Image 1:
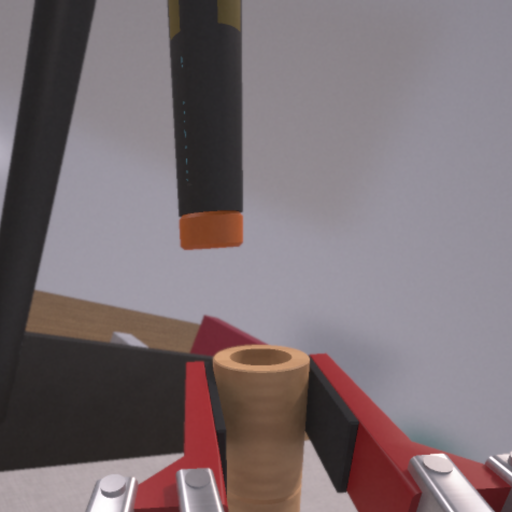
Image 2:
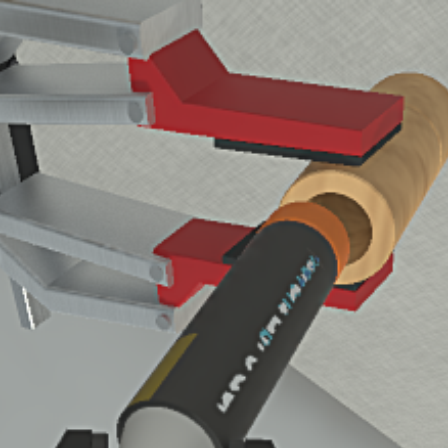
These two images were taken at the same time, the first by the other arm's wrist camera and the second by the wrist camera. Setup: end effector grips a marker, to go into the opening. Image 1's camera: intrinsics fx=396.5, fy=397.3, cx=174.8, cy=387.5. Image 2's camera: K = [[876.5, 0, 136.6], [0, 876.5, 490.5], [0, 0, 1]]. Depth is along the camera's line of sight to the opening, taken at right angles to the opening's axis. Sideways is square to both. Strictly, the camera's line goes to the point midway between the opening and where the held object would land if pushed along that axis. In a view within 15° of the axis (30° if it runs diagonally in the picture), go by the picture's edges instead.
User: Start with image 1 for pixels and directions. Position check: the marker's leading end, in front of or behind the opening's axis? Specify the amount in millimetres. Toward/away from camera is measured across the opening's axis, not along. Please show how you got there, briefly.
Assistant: Image 1: leading end at (211, 248), opening at (260, 356)
Image 2: leading end at (306, 242), opening at (333, 230)
Let g be the gap along the axis, d the offset away from image 1's camera, and s the offset to the right in image 1
s ≈ -13.4 mm
In image 1 it looks 29.2 mm out along the axis: 0.96 g + 0.28 d + 0.02 s = 29.2
In image 2 it looks -2.8 mm across the axis (right is positive): 0.92 d + 0.4 s = -2.8
Solving: g = 29.9 mm, d = 2.8 mm
Answer: 2.8 mm behind
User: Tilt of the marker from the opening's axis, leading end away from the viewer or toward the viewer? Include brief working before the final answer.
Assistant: If it were straight, the marker would be seen about 89° from end-on
It's seen about 91° from end-on
Its back end leans 91 - 89 = 2° away from the viewer, so its leading end points toward the viewer
Answer: Toward
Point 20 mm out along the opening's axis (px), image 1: (261, 284)
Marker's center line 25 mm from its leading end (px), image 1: (208, 143)
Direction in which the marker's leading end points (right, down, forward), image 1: [0.06, 0.95, 0.32]
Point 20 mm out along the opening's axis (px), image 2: (301, 275)
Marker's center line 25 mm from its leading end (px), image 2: (260, 311)
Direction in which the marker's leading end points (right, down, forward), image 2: [0.43, -0.65, 0.63]
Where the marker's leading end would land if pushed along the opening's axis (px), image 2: (355, 175)
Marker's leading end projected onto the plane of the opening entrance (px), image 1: (213, 354)
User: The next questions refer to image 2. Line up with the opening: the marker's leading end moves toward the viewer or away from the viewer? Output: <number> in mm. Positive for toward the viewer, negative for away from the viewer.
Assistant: -13.3
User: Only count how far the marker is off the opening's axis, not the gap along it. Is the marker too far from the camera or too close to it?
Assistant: Too close to the camera, by 13.3 mm.
